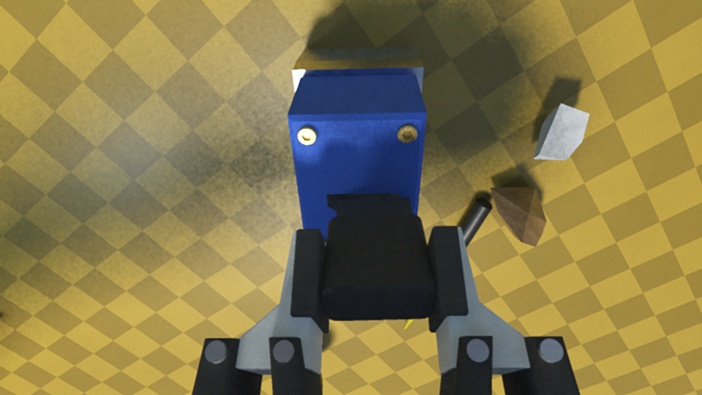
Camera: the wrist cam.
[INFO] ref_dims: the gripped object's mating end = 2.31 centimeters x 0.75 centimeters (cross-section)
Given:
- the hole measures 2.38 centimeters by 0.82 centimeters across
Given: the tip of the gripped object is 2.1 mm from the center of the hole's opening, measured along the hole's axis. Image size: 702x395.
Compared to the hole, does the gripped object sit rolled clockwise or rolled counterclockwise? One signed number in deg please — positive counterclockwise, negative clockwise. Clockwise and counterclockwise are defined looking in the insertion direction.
+2
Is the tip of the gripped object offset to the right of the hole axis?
yes
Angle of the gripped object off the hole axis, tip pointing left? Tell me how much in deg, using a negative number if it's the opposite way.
+1
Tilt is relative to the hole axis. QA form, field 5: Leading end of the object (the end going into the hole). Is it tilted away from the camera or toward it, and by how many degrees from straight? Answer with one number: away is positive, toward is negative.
4°
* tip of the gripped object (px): (373, 207)
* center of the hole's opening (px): (363, 203)
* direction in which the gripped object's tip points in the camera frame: [0.02, -0.54, 0.84]
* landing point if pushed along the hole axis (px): (373, 203)
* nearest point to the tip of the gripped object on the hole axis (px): (363, 207)
